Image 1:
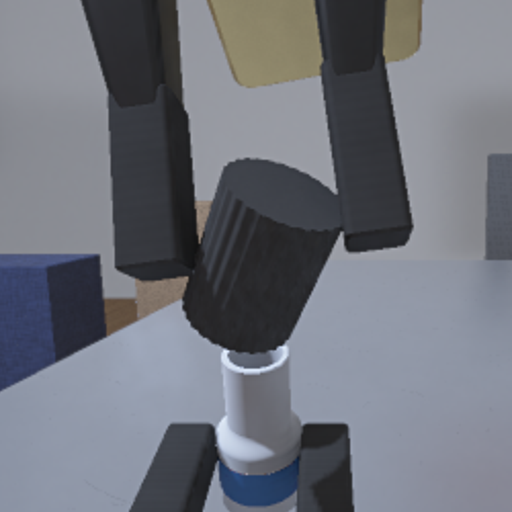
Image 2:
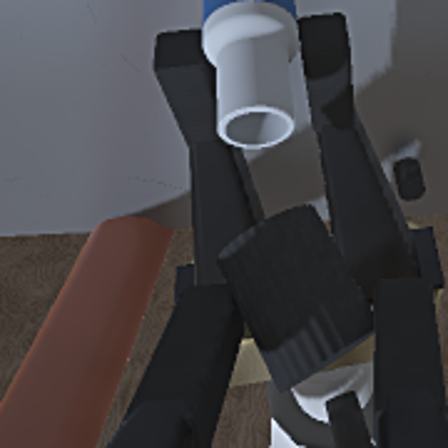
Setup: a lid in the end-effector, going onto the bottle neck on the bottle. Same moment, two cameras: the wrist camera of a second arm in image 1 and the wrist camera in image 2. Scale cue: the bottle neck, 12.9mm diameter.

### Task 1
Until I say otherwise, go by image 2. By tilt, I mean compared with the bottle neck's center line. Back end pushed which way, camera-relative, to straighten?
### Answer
Toward the camera.
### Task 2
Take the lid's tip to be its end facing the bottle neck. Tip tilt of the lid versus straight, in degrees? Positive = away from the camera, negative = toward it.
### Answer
-8°
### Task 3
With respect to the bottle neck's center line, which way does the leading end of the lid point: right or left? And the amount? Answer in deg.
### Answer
left, 23 degrees
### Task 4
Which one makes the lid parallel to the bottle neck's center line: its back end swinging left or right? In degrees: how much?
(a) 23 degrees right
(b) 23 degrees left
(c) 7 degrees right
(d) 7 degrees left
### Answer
b
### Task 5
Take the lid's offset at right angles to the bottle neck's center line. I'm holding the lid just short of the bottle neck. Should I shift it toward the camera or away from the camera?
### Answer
I should shift it toward the camera.
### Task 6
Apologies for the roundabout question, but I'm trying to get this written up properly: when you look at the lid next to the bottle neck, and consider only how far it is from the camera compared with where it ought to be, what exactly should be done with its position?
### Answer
Move it closer to the camera
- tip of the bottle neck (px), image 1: (255,353)
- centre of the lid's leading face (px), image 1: (239,311)
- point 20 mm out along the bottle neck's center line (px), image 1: (250,255)
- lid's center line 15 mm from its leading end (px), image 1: (269,237)
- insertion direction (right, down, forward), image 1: [-0.01, 0.92, 0.39]
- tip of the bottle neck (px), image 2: (256,129)
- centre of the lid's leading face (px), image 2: (267,234)
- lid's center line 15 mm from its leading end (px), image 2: (309,314)
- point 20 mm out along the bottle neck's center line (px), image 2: (263,239)
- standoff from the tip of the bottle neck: 14.6 mm
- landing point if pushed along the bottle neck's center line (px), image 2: (262,160)
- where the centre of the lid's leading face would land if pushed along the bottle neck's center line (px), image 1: (244,387)
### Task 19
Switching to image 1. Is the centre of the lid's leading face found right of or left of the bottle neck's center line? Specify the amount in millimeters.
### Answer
left, 2.4 mm
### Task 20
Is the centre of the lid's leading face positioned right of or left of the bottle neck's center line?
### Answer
left
